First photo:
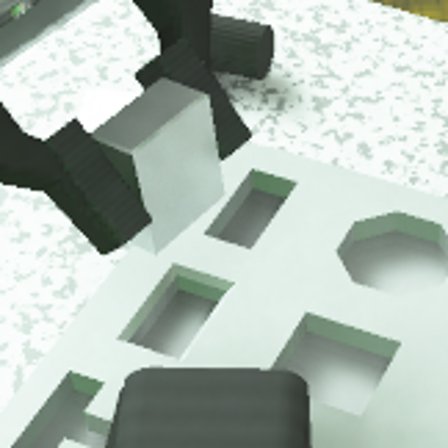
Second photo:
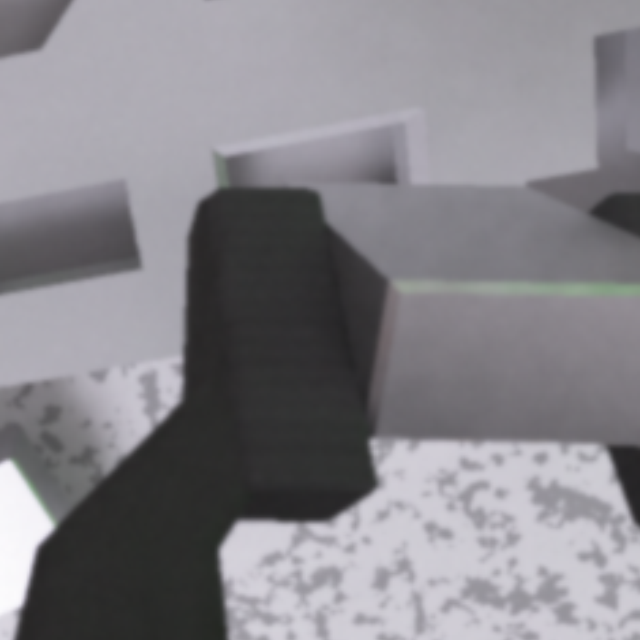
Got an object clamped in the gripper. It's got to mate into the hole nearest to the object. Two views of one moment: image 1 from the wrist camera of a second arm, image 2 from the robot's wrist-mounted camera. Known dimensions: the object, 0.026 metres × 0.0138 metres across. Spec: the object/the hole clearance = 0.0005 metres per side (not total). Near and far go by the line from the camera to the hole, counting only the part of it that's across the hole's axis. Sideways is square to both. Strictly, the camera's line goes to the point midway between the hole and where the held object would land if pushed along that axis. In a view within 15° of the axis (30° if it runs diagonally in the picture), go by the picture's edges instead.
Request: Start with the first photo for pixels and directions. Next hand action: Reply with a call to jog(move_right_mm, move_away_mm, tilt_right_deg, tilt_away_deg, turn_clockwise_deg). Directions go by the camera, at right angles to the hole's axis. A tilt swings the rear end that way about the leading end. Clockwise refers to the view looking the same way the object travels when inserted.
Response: jog(-1.1, -1.5, 4, -3, -12)

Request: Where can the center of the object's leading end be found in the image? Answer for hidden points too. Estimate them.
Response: (169, 216)

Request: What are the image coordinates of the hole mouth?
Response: (177, 310)

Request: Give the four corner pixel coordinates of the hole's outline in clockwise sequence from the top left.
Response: (176, 269), (226, 285), (178, 354), (126, 336)

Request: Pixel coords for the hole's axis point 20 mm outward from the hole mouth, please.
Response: (170, 253)

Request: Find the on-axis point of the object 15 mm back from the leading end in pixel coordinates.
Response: (159, 166)

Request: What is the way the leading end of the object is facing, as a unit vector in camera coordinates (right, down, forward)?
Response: [0.06, 0.64, 0.77]

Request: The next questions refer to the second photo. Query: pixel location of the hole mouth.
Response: (323, 189)

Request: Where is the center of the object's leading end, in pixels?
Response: (392, 242)

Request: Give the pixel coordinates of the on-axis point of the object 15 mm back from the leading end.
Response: (457, 294)

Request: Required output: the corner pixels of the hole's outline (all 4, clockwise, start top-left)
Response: (226, 158), (411, 122), (419, 219), (240, 252)

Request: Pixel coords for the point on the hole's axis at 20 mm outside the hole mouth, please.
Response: (374, 218)

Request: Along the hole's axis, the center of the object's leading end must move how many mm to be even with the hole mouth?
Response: 30 mm

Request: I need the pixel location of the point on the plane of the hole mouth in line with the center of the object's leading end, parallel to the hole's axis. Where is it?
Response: (311, 191)

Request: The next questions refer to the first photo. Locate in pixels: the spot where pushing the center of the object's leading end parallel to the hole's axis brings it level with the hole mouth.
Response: (181, 306)

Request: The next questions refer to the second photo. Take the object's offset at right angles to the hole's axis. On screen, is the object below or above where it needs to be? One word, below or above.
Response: below

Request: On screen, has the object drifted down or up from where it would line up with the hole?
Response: Down

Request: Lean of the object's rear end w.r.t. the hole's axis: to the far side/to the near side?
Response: Far side

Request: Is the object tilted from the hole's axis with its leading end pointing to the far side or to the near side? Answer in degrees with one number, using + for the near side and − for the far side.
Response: 3.2
